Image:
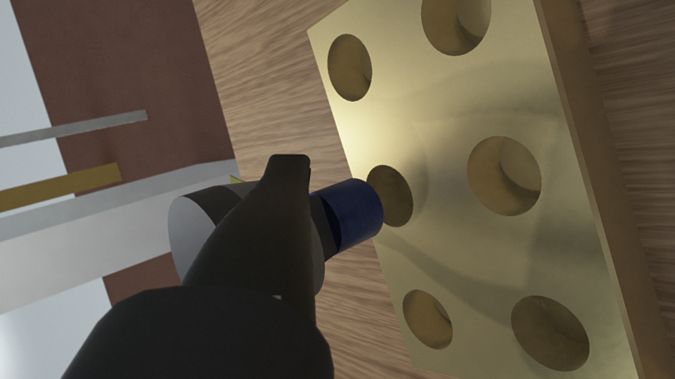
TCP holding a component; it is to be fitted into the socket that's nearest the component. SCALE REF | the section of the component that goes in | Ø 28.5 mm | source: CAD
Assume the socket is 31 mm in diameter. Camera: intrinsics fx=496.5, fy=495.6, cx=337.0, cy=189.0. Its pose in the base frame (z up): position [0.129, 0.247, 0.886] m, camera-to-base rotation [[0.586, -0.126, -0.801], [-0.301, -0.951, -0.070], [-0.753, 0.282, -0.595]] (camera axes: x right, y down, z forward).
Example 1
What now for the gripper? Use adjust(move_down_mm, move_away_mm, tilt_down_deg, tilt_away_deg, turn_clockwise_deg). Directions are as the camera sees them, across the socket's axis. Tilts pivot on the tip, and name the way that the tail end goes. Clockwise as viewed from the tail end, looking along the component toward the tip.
adjust(0.0, 0.0, 0, 0, 0)
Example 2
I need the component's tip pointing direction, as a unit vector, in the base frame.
[0.00, 0.00, -1.00]
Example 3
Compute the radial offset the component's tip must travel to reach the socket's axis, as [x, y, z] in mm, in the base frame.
[0.0, 0.0, 0.0]
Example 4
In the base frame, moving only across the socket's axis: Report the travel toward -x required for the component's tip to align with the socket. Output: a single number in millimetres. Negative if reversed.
0.0
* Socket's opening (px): [388, 196]
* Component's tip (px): [362, 207]
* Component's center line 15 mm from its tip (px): [337, 217]
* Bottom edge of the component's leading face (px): [373, 234]
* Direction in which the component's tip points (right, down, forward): [0.75, -0.28, 0.59]
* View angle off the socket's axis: 48 degrees
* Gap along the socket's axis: 17.0 mm
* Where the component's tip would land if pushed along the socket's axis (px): [388, 196]
